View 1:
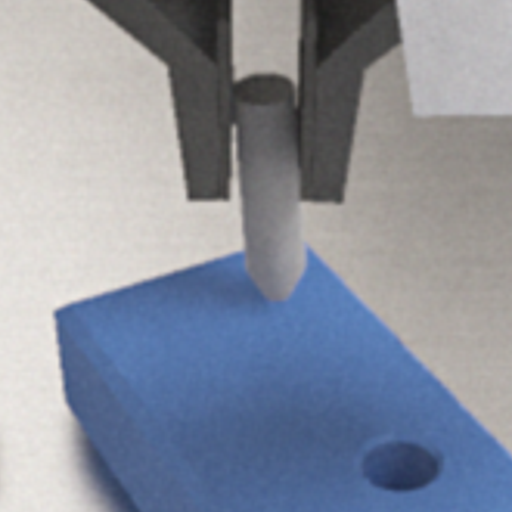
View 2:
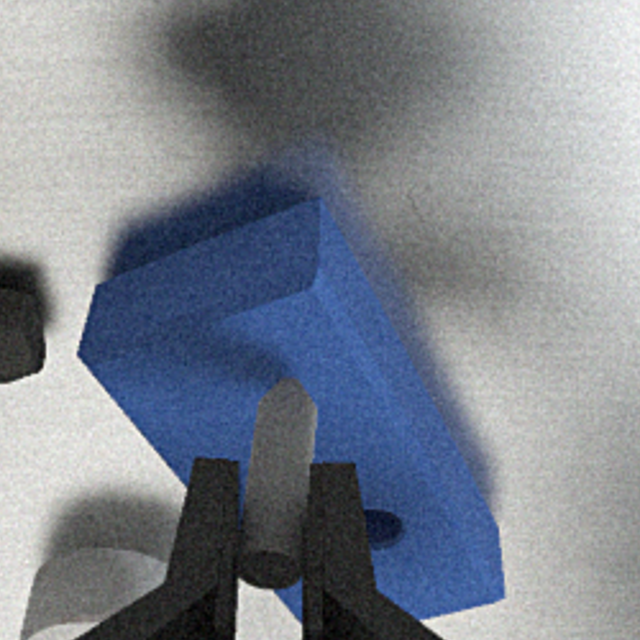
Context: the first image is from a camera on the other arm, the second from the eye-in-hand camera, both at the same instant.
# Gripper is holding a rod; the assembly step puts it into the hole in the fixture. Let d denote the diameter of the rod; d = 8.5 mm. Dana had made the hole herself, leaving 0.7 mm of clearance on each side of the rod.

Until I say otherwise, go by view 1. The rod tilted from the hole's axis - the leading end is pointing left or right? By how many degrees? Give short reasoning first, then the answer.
Leading end at [277, 294]
30 mm back along its center line: [264, 109]
If it were straight, that would be at [274, 108]
The difference has a component of 9.4 px left
At about 7.64 px/mm, that's 9.4 / 7.64 = 1.2 mm
Its tail end leans asin(1.2 / 30) = 2° that way, so its leading end points right
Answer: 2° right
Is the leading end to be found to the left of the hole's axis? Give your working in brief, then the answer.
Leading end at [277, 294], hole at [399, 461]
Gap along the axis ≈ 1.4 mm
Pushed straight in, it lands at [277, 302]
Its miss has a component of 122.8 px left
Scale that way ≈ 7.38 px/mm
Offset = 122.8 / 7.38 = 16.6 mm
Answer: Yes
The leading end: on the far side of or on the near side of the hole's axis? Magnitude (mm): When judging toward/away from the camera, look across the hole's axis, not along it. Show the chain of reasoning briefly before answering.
View 1: leading end at [277, 294], hole at [399, 461]
View 2: leading end at [290, 385], hole at [373, 530]
Let g be the gap along the axis, d the offset away from view 1's camera, and s the offset to the right in view 1
s ≈ -16.6 mm
In view 1 it looks 23.1 mm out along the axis: 0.75 g + 0.66 d + 0.03 s = 23.1
In view 2 it looks -21.2 mm out along the axis: 0.79 g - 0.61 d + 0.09 s = -21.2
Solving: g = 1.4 mm, d = 34.1 mm
Answer: 34.1 mm to the far side
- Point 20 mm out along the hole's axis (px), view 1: [405, 337]
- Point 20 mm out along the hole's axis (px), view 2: [374, 628]
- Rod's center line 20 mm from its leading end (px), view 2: [277, 491]
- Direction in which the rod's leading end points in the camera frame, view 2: [0.12, -0.72, 0.68]
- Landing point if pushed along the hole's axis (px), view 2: [290, 379]
